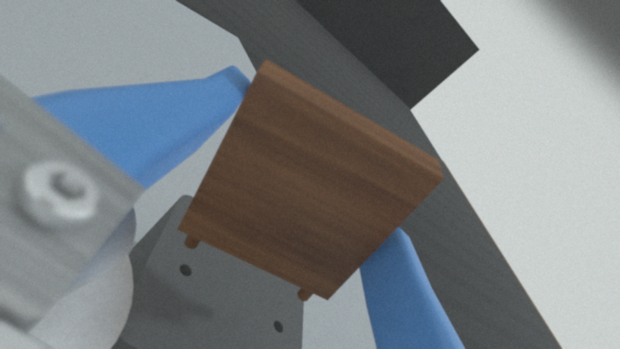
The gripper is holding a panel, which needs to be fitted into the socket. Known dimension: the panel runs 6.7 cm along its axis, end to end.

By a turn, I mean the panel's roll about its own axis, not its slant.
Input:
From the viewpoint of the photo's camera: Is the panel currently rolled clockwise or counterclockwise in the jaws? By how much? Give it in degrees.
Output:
2° counterclockwise
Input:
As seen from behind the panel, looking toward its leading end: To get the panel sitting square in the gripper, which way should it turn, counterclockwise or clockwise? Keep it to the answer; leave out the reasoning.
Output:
clockwise
